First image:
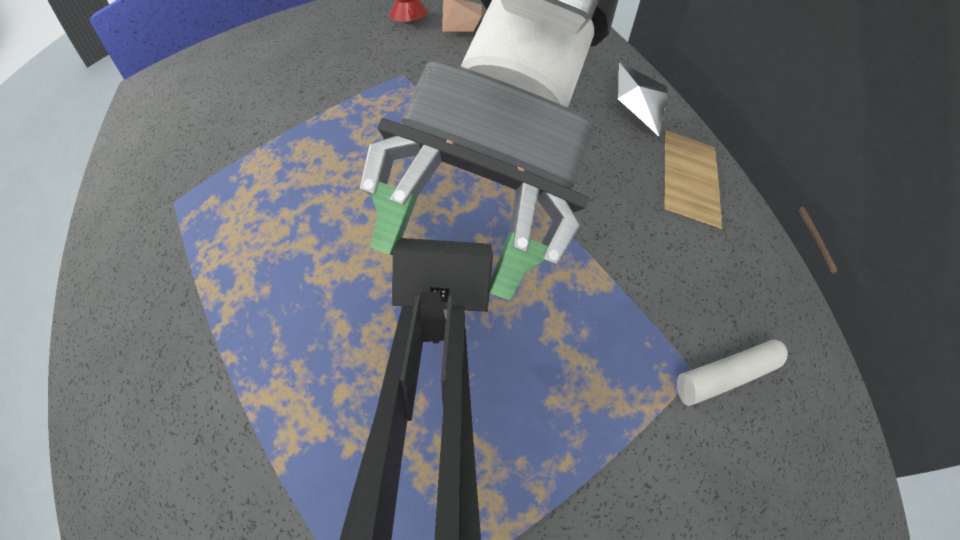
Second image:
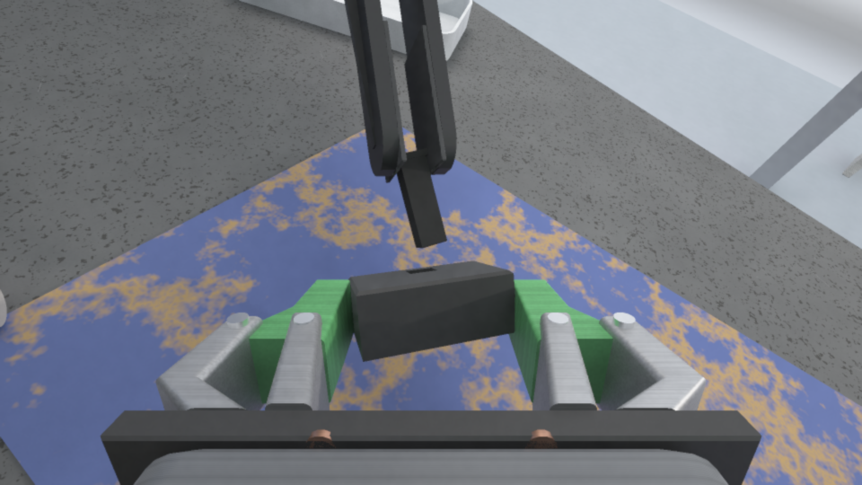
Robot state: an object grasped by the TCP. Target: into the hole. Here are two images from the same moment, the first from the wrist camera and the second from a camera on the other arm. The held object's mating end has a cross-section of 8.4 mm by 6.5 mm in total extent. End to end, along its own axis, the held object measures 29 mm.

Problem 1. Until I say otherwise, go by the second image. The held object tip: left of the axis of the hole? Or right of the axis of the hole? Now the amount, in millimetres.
right, 4 mm
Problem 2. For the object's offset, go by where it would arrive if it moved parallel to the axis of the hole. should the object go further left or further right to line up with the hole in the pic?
further left
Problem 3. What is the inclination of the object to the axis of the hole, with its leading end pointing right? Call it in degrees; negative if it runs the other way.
9
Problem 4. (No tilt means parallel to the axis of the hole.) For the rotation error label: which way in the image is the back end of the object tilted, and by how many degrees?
Left, 9°
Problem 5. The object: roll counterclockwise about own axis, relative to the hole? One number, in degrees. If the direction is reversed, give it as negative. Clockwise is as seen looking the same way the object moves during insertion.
4
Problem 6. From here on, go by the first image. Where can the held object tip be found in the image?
(429, 298)
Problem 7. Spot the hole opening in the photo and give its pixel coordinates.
(439, 294)
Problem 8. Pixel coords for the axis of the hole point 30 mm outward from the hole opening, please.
(434, 325)
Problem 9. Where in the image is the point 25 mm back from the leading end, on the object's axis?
(434, 327)
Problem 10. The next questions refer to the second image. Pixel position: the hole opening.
(421, 270)
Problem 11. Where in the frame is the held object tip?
(431, 244)
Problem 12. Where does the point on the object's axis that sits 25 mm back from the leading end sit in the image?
(411, 166)
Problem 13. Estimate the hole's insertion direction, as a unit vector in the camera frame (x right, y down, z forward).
[0.09, 0.99, 0.09]
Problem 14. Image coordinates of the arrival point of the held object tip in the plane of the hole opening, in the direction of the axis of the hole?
(433, 269)
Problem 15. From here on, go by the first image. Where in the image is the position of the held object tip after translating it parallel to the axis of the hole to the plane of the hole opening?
(431, 291)
